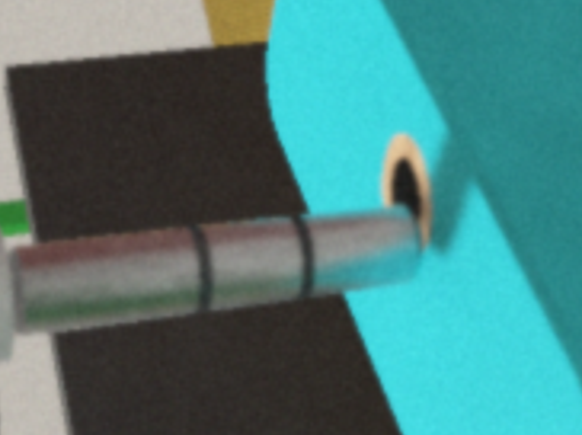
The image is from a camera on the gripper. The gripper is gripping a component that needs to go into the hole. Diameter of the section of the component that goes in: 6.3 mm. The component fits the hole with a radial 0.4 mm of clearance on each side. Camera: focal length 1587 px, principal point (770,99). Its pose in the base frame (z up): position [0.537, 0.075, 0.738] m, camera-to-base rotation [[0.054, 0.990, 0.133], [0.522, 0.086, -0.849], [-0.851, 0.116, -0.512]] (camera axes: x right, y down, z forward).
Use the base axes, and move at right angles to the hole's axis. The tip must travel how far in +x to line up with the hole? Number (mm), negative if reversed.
-3
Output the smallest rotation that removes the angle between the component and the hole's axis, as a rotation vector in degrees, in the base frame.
[0, -1, 0]
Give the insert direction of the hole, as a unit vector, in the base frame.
[0.06, -0.04, -1.00]
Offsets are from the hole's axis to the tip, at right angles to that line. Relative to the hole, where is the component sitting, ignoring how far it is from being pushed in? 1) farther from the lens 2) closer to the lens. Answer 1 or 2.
2
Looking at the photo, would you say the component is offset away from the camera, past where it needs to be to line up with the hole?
No
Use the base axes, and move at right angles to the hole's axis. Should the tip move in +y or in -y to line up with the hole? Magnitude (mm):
5 mm -y
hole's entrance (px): (406,198)
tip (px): (414,242)
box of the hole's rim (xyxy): [391, 156, 422, 240]
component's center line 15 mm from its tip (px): (222,266)
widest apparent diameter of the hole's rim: 85 px
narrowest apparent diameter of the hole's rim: 31 px
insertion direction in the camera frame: [0.83, -0.06, 0.56]
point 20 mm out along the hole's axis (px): (154,222)
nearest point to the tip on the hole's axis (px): (389,200)
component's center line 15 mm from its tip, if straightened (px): (222,264)
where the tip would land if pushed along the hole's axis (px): (431,241)
